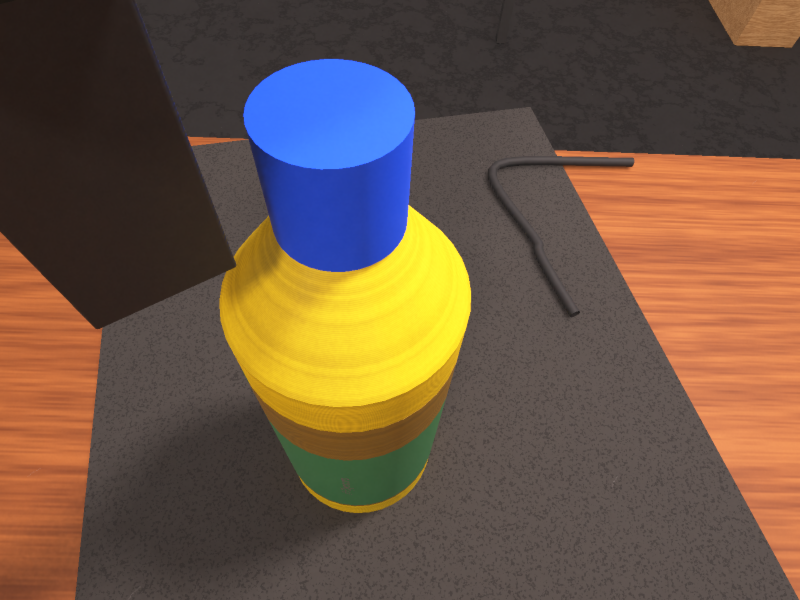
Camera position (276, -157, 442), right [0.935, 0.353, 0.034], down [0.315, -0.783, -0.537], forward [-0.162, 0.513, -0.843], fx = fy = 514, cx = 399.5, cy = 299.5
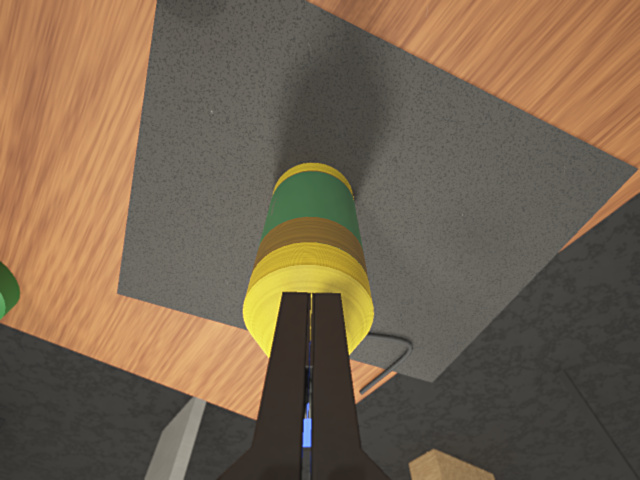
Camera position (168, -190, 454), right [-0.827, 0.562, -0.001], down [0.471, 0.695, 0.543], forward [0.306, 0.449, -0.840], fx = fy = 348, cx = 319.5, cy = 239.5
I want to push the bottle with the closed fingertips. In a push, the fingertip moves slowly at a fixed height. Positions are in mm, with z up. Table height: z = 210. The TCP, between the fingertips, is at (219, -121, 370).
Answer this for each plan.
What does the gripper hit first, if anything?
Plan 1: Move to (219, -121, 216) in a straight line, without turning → The bottle
